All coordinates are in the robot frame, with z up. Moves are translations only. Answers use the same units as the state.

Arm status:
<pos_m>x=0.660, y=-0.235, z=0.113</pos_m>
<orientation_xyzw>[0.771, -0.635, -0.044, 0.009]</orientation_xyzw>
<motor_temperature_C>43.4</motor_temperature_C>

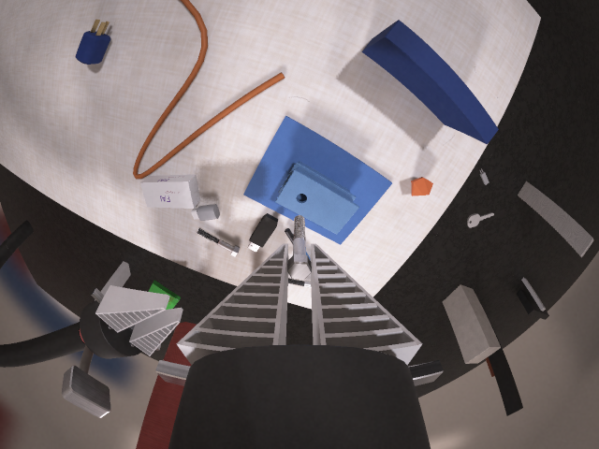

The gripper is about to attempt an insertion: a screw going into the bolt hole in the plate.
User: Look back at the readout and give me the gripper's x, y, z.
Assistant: x=0.660, y=-0.235, z=0.113

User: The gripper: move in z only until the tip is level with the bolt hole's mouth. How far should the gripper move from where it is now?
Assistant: x=0.000, y=0.000, z=-0.033

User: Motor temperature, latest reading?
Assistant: 43.4 C

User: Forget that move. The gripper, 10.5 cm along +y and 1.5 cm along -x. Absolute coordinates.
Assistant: x=0.645, y=-0.130, z=0.113
